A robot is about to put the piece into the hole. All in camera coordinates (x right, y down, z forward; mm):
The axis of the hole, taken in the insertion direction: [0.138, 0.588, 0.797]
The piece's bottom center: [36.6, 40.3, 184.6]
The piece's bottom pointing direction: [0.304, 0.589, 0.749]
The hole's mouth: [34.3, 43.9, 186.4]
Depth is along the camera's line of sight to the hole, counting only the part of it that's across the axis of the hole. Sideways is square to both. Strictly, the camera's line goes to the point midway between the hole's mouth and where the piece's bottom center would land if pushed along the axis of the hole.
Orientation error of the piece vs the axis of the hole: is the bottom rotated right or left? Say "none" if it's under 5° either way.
Right
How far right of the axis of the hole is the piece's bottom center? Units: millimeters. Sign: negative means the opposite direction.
2.4
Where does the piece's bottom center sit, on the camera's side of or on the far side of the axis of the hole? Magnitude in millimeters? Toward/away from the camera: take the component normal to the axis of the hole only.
Far side, 2.2 mm
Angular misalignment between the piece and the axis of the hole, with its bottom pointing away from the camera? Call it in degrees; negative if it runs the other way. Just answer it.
0
